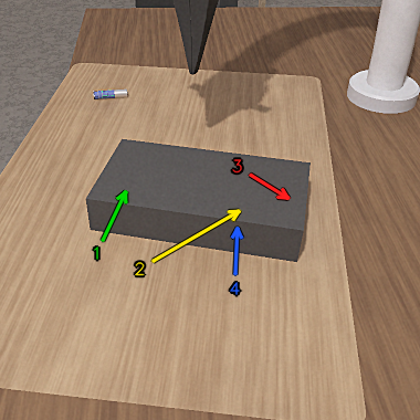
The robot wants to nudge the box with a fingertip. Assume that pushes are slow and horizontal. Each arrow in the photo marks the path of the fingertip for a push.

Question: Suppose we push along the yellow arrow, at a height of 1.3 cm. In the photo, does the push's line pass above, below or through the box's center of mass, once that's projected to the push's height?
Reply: Below it

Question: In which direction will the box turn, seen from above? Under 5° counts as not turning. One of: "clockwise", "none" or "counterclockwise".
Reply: counterclockwise
